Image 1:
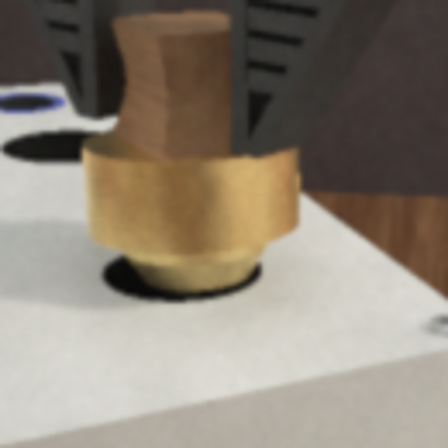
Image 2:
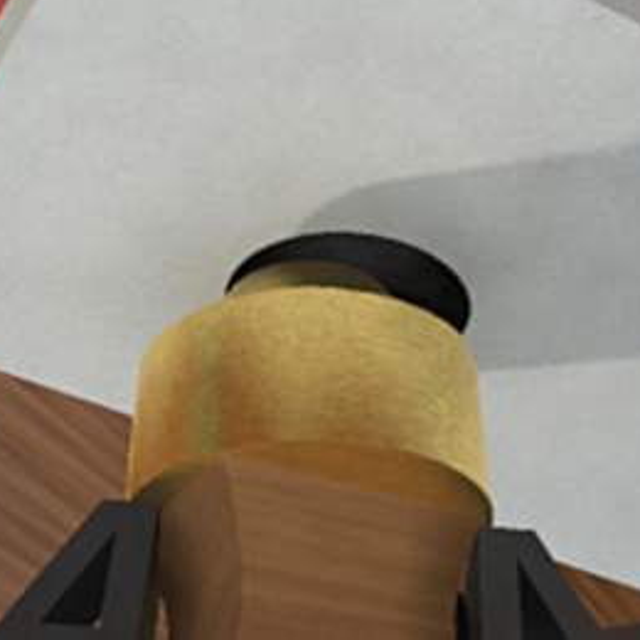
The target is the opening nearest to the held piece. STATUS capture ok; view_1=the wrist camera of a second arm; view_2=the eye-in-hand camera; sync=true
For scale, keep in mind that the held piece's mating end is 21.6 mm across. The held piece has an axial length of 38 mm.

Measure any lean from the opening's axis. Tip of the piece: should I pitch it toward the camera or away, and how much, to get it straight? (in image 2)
Away, 2°
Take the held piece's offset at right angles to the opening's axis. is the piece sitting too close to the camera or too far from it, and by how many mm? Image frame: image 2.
too close to the camera, 0.9 mm
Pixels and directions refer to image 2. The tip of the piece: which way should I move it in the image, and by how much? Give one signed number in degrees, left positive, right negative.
-4°
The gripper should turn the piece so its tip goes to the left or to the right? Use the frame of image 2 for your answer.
So the tip goes to the right.
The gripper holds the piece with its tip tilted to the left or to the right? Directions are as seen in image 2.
The tip is tilted to the left.
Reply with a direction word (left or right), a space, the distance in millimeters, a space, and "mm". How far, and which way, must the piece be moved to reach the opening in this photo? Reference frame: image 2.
right 3.9 mm
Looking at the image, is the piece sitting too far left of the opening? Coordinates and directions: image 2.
Yes
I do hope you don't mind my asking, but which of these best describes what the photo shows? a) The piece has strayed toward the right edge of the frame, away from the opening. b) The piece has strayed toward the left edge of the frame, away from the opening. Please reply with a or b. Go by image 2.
b
